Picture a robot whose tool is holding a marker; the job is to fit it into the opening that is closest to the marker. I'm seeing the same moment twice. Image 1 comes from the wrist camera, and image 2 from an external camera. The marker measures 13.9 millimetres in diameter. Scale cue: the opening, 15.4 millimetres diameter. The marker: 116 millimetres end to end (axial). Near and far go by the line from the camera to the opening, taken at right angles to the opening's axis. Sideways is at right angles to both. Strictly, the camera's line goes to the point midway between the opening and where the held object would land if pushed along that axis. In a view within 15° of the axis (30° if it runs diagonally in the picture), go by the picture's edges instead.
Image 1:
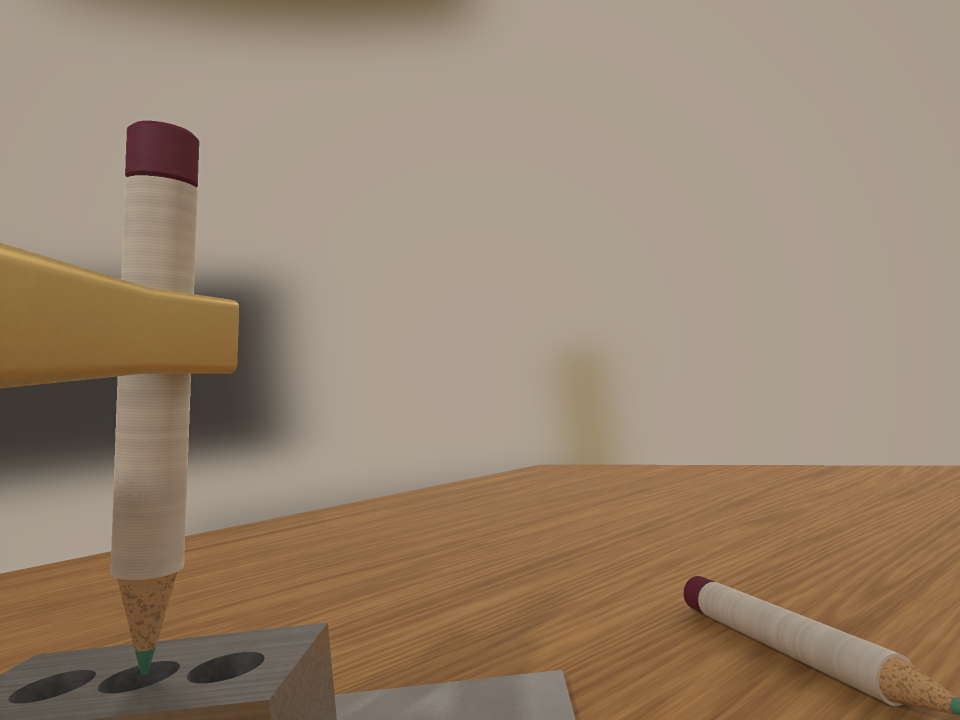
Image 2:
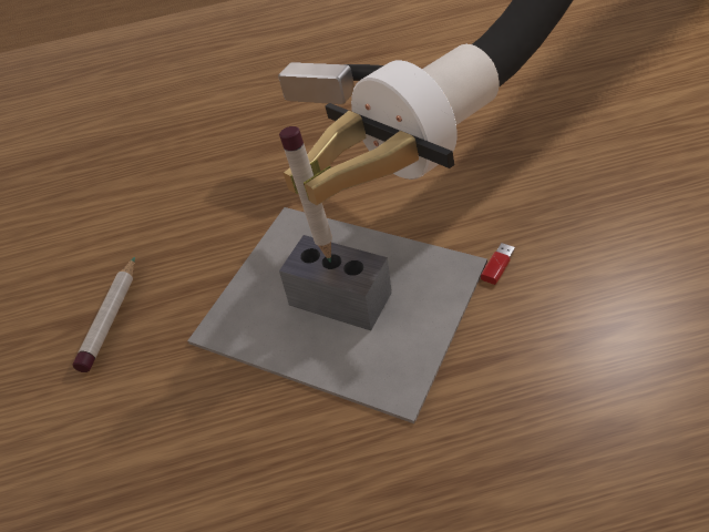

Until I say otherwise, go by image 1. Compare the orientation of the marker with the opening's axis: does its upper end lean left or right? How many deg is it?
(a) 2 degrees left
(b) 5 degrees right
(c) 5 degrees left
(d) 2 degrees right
b

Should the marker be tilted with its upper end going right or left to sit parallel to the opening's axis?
Left

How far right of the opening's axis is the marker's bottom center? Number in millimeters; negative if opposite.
1

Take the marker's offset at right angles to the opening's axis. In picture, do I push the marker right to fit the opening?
No

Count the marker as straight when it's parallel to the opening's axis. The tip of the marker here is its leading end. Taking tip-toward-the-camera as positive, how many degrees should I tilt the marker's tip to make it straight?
8 degrees

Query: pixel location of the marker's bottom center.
(144, 673)

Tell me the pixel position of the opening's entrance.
(139, 676)

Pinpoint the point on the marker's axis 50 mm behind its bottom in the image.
(152, 439)

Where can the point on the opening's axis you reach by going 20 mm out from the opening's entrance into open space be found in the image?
(133, 580)

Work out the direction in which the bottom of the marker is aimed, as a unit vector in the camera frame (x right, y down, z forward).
[-0.03, 1.00, -0.01]

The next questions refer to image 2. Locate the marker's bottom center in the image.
(330, 261)

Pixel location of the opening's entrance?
(331, 261)

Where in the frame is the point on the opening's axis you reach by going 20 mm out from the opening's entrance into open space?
(328, 243)

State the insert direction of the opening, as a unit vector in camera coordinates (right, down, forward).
[0.11, 0.66, 0.74]

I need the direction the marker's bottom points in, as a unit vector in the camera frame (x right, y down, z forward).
[0.21, 0.74, 0.64]

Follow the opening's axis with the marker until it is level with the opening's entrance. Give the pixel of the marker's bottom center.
(330, 262)

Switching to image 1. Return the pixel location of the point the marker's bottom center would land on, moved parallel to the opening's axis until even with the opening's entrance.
(144, 674)
